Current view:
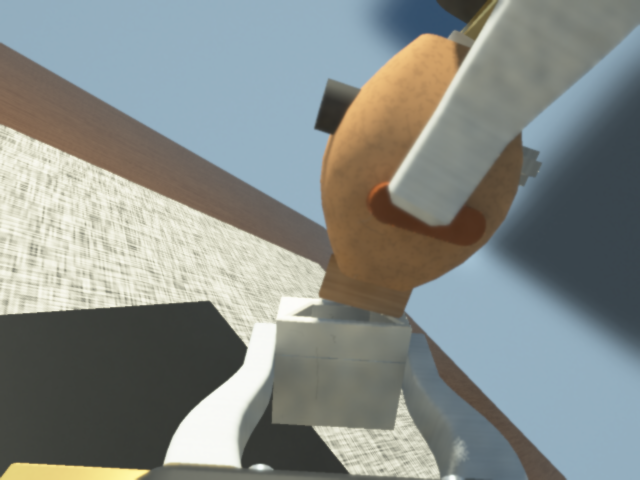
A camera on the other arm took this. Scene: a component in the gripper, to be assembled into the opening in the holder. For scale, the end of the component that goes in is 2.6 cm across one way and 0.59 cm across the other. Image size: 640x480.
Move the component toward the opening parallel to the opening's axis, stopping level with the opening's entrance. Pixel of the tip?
(357, 312)
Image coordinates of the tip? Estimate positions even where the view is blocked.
(358, 303)
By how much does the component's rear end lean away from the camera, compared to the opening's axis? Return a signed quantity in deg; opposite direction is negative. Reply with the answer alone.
4
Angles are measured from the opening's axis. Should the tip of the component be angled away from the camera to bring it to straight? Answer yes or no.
yes
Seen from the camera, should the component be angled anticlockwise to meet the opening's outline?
No
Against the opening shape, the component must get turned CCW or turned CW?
CW
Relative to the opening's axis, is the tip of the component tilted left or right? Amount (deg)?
12° left
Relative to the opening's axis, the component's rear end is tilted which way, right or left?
right
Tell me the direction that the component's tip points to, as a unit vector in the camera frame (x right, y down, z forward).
[-0.29, 0.92, 0.25]
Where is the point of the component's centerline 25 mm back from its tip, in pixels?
(386, 226)
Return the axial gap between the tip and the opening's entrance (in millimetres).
2.7
